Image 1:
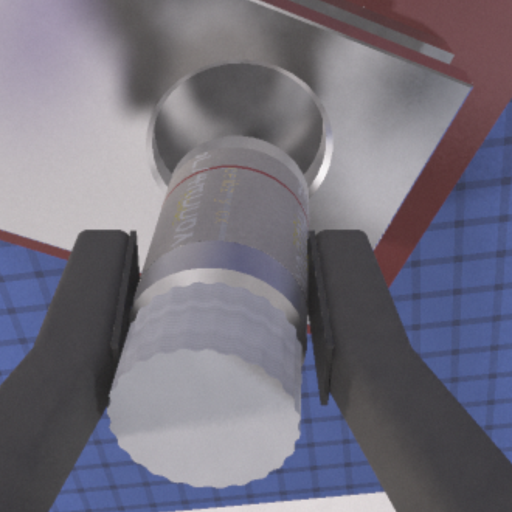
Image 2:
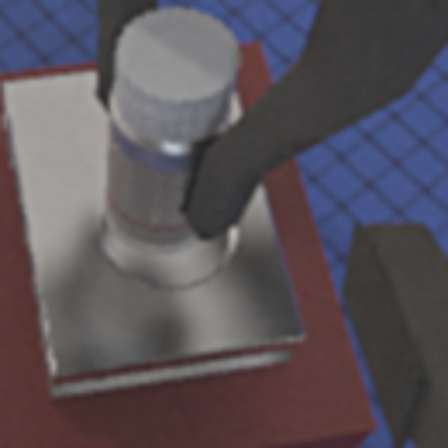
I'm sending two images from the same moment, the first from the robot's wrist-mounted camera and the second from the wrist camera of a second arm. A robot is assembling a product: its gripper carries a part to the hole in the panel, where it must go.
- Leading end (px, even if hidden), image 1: (239, 194)
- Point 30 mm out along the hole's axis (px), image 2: (184, 157)
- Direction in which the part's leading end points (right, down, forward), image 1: [0.10, -0.57, 0.81]
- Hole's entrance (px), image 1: (239, 149)
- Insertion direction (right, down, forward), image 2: [-0.03, 0.42, 0.91]
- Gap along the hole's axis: 9 mm
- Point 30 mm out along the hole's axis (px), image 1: (242, 249)
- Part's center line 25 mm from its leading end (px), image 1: (225, 283)
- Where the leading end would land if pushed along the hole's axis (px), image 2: (152, 233)
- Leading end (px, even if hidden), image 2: (157, 215)
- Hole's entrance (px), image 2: (166, 226)
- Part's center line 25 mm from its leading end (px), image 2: (166, 145)

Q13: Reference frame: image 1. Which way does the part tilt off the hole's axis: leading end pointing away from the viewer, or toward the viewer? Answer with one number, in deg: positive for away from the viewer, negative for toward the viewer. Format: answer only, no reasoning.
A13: 1
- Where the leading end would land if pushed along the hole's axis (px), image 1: (238, 168)

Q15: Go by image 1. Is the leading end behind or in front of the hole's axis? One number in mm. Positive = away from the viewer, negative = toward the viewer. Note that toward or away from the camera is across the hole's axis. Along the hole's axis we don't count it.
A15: 4

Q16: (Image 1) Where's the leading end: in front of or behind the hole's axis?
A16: Behind

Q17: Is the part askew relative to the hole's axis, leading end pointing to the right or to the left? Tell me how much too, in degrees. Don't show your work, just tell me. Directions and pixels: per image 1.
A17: 5° right

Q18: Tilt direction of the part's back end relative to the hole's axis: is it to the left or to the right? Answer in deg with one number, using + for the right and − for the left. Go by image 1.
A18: -5
